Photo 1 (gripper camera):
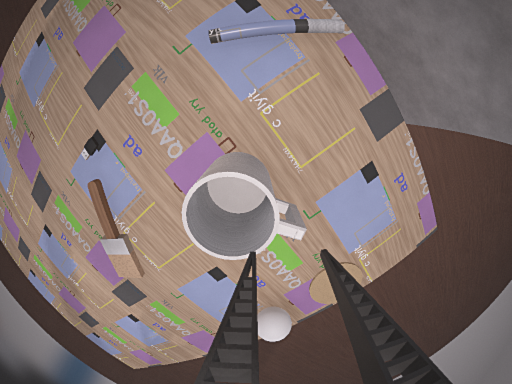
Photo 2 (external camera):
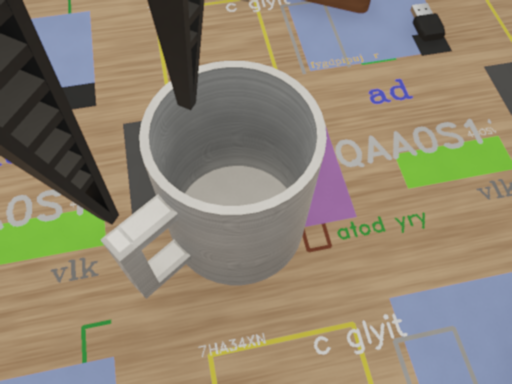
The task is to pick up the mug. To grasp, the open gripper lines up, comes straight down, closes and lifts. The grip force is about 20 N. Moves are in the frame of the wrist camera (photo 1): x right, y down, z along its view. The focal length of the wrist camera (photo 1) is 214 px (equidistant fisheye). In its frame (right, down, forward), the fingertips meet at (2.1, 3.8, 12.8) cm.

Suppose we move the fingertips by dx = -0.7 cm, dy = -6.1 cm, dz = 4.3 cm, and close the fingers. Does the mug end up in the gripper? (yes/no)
no
